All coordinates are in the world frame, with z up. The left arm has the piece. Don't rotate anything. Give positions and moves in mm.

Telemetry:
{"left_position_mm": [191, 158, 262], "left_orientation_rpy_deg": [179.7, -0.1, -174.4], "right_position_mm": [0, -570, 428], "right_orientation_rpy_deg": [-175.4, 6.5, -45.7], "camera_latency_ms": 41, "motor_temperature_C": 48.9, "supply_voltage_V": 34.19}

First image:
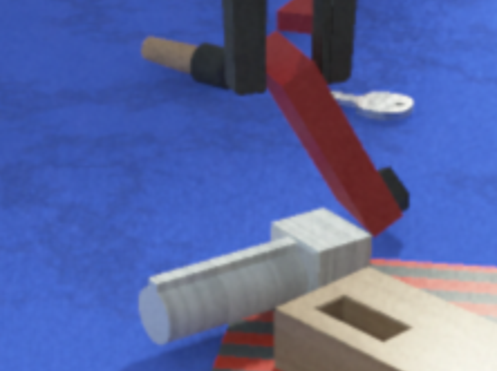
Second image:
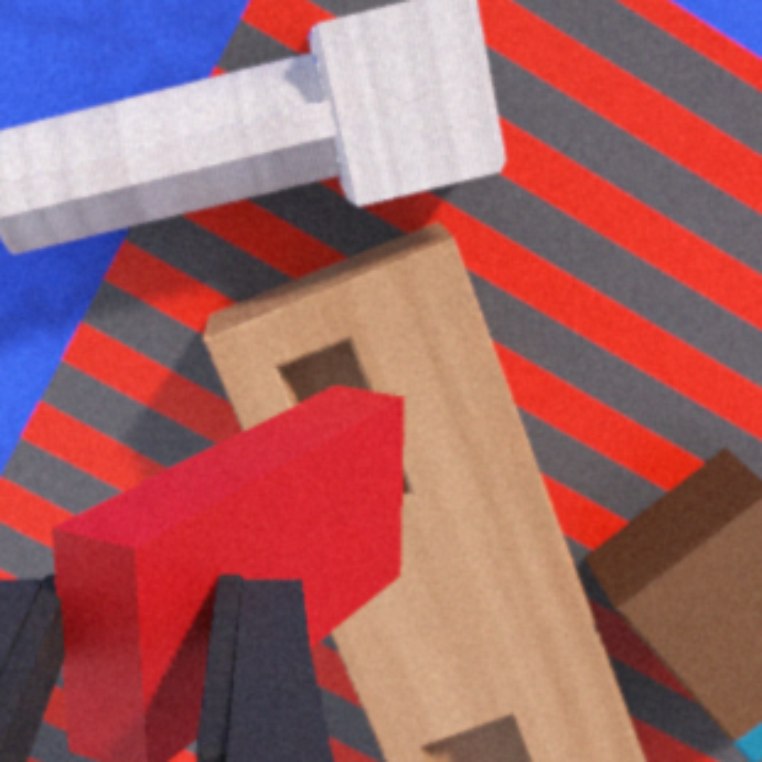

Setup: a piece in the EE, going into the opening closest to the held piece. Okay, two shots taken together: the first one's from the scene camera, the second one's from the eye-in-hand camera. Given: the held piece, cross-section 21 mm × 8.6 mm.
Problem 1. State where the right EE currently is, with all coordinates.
[0, -570, 428]
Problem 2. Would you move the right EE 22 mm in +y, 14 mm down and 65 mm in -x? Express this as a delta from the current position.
[-65, 22, -14]
